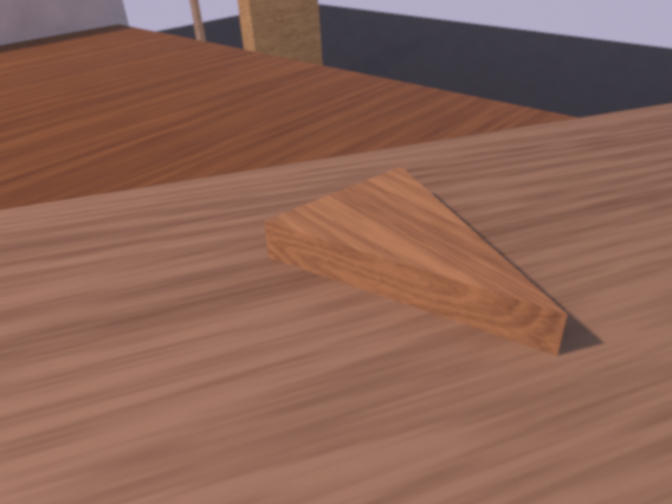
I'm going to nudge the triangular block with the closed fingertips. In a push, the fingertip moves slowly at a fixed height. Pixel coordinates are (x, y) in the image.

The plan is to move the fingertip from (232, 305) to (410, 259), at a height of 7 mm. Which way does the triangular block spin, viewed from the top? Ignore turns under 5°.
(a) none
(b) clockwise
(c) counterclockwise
c

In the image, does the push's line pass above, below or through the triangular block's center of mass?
Below it

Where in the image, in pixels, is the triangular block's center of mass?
(397, 242)

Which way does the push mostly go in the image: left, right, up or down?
right
